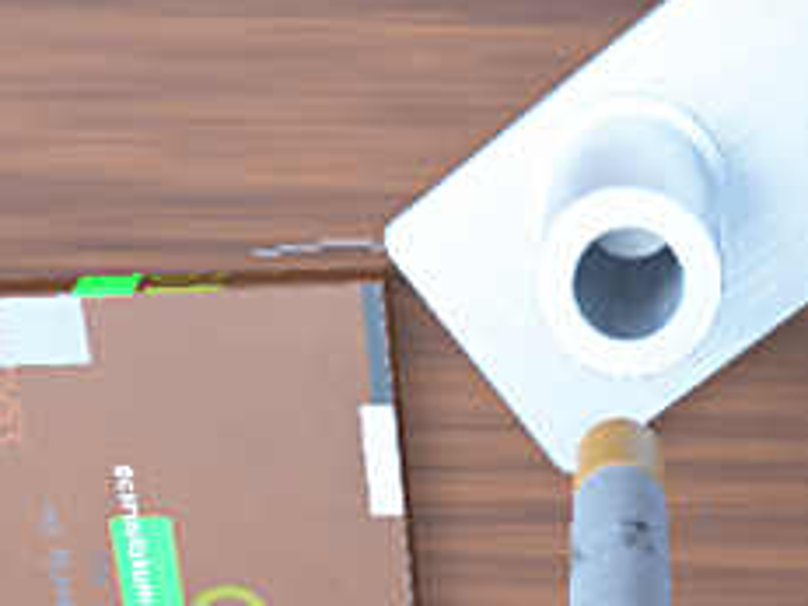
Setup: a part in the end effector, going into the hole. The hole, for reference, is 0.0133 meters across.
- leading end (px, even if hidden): (619, 457)
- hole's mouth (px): (628, 286)
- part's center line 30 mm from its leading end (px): (620, 573)
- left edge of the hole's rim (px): (572, 283)
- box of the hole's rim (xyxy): [572, 228, 684, 342]
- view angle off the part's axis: 20°
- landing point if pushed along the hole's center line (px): (625, 318)
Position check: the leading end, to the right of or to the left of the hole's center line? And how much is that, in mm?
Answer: left, 0.2 mm
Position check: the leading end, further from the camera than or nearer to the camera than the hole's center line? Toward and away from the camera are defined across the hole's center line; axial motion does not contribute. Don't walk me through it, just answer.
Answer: further
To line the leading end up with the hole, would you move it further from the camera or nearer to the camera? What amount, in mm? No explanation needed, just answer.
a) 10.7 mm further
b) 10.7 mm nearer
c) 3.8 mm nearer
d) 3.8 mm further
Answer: c
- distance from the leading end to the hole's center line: 3.8 mm
